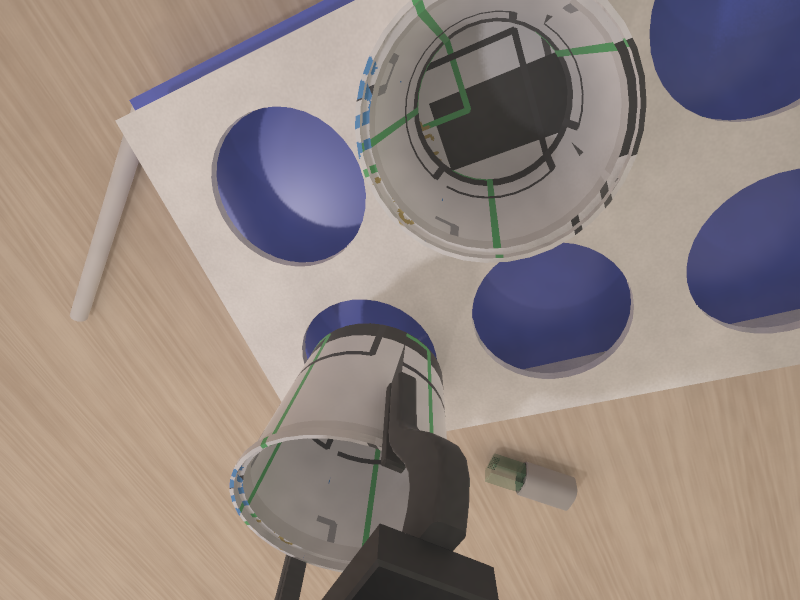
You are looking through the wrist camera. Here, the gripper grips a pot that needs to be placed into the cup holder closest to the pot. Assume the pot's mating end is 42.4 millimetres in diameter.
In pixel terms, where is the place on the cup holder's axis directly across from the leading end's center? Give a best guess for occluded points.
(364, 372)
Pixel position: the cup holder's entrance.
(368, 360)
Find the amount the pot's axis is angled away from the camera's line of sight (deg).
43.8°
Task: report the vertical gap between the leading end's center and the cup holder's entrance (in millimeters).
6.5 mm
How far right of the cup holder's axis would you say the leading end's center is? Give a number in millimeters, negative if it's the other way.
+3.9
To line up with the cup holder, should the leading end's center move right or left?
left
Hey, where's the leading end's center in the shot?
(375, 377)
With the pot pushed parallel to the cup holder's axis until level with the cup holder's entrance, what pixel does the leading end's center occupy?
(379, 365)
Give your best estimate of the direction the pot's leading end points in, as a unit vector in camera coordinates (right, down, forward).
[0.13, -0.56, 0.82]
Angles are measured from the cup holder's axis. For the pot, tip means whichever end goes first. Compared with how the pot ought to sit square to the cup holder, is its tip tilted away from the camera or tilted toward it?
Toward it
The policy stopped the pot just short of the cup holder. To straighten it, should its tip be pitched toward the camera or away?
Its tip should be pitched away from the camera.
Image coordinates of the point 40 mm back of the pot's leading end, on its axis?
(348, 486)
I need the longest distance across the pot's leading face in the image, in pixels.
134 px
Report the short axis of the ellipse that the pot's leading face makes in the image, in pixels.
98 px
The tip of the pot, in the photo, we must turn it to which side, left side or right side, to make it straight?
right
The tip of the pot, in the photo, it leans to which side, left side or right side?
left
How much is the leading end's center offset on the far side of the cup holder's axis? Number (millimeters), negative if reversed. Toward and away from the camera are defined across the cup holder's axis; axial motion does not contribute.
+0.4
